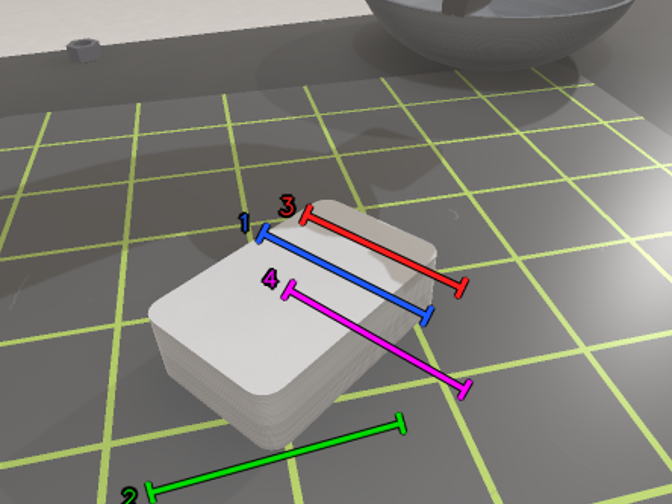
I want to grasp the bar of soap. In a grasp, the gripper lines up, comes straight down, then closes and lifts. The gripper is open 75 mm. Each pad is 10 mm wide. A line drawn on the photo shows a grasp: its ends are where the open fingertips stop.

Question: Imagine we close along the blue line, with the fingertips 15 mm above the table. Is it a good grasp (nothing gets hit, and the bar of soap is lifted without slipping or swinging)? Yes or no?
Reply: Yes
